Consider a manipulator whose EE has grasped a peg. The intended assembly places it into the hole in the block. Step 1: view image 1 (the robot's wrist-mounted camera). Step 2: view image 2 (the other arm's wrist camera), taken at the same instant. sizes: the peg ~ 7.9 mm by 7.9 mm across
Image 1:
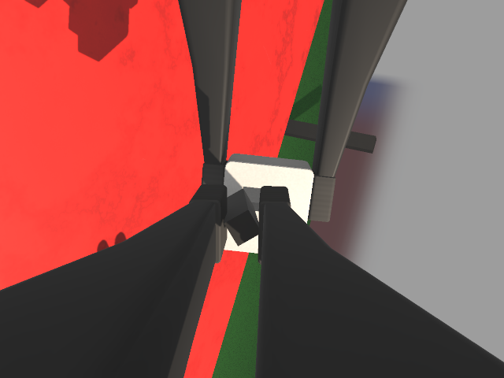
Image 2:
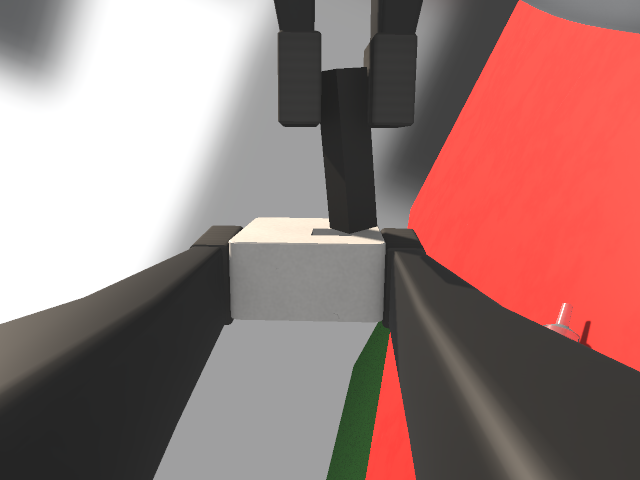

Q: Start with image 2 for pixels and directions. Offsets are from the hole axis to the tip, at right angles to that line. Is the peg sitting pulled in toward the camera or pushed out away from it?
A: Pushed out away from the camera, 1.6 mm.

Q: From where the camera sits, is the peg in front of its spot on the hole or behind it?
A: behind

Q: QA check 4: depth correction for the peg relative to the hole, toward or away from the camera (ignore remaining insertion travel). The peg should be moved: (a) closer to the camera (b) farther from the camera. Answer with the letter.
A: a

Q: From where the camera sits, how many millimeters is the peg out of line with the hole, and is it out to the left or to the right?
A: 5.0 mm, to the right

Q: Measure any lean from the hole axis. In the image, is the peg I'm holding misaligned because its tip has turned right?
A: Yes

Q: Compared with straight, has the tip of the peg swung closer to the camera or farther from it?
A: farther
